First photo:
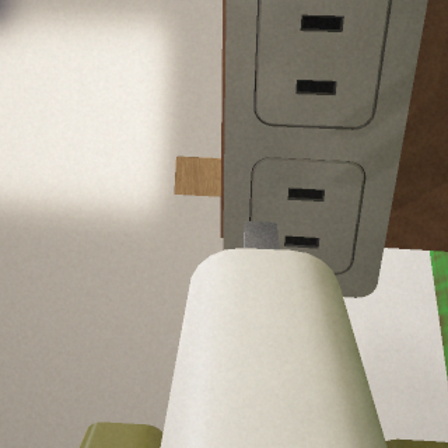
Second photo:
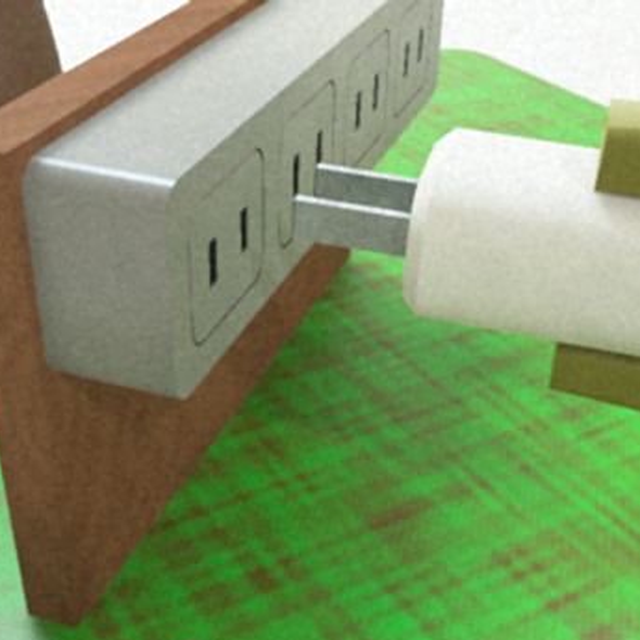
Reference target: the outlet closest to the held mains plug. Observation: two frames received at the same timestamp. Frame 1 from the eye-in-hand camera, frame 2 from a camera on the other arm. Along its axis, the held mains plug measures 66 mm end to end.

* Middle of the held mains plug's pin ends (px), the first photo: (258, 252)
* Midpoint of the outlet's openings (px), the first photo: (304, 219)
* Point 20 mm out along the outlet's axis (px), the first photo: (312, 283)
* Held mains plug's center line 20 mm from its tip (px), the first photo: (262, 326)
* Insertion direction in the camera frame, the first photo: [0.08, -0.38, 0.92]
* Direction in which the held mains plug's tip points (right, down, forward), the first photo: [0.05, -0.30, 0.95]
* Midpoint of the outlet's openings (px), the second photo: (229, 245)
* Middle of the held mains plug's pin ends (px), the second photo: (304, 199)
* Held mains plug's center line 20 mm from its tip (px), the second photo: (432, 221)
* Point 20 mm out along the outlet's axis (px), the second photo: (346, 267)
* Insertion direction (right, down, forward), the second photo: [-0.94, -0.22, 0.26]
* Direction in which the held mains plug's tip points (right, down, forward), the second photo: [-0.97, -0.20, 0.17]
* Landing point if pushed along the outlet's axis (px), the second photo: (228, 186)
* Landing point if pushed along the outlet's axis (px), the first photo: (259, 215)
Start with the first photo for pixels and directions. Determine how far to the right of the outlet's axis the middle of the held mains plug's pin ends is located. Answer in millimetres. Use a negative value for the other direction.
-9.9
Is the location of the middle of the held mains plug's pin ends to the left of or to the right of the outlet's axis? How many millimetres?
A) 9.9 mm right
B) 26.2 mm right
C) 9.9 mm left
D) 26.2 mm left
C
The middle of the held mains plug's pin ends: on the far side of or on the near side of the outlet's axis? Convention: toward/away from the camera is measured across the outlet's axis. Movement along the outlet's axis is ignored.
Near side
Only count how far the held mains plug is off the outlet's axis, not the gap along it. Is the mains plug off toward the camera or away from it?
toward
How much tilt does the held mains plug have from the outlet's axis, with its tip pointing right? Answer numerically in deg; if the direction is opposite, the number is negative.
-2
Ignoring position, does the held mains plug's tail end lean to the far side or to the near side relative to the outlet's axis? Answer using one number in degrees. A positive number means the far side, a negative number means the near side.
-5
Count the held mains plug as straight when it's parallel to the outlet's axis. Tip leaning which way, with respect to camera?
Away from the camera.
